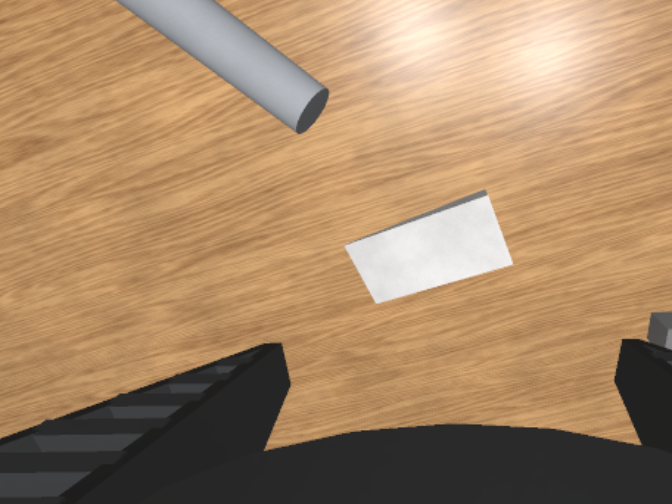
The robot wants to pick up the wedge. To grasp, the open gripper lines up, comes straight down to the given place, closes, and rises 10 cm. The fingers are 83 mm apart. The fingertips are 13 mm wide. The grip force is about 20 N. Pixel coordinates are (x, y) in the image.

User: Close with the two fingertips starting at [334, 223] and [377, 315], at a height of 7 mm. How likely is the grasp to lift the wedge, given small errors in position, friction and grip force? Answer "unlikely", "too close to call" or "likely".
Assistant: unlikely
